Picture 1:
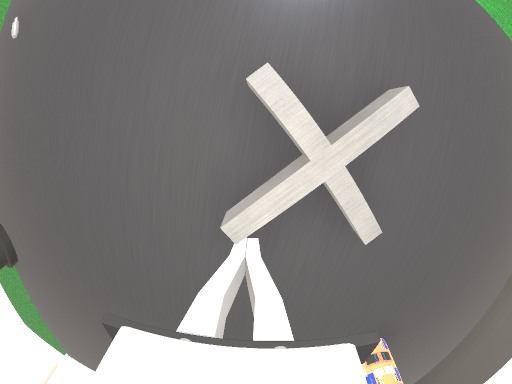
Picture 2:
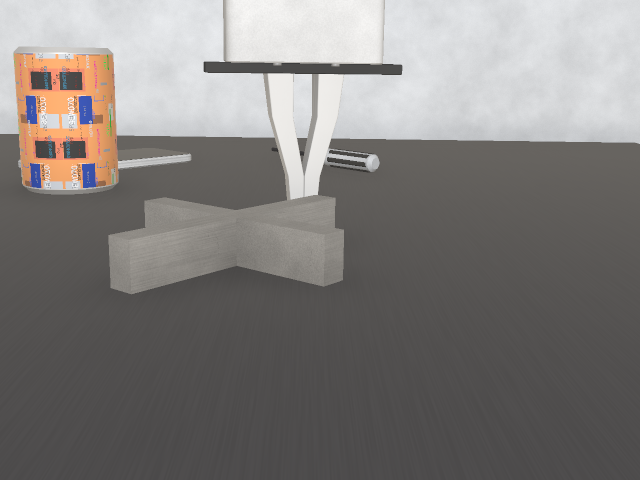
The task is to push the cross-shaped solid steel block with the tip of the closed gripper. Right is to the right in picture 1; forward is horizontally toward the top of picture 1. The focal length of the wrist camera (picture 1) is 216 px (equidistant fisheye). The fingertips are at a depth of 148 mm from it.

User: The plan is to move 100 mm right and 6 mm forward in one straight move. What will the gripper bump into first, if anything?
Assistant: The cross-shaped solid steel block

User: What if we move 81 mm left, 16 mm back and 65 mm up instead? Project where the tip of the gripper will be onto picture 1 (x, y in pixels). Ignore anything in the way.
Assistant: (107, 313)

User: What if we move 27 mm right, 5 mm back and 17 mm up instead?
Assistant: (287, 267)

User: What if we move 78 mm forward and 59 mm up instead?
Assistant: (231, 137)

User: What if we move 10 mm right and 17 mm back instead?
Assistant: (260, 265)

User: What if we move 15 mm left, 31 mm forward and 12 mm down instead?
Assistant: (225, 198)

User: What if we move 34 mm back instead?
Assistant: (248, 282)
